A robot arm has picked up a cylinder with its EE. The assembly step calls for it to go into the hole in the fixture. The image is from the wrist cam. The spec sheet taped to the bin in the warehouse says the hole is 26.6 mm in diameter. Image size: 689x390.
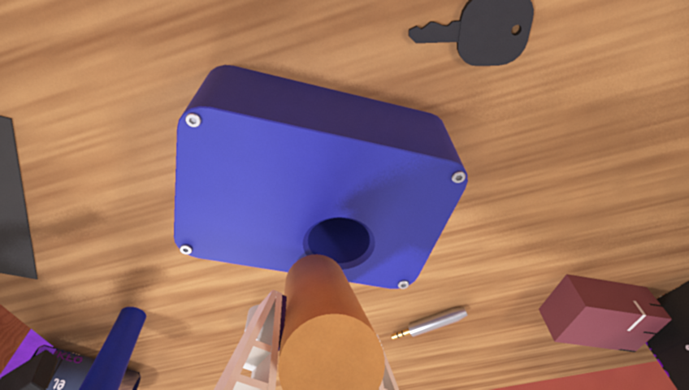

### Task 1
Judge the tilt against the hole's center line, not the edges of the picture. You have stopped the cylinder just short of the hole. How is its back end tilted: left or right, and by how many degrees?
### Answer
Right, 4.7°
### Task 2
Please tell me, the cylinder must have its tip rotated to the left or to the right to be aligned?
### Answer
To the right.
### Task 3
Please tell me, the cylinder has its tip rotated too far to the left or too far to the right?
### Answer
Too far to the left.
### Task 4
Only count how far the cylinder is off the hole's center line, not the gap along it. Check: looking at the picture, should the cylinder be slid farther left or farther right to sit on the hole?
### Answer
Farther right
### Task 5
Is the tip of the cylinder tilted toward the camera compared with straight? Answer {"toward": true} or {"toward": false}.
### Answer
{"toward": false}
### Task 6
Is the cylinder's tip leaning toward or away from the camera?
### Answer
It's leaning away from the camera.
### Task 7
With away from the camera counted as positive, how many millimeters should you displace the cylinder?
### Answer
-14.3 mm
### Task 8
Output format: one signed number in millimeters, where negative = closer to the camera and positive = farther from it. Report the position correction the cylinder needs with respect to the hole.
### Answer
-14.3
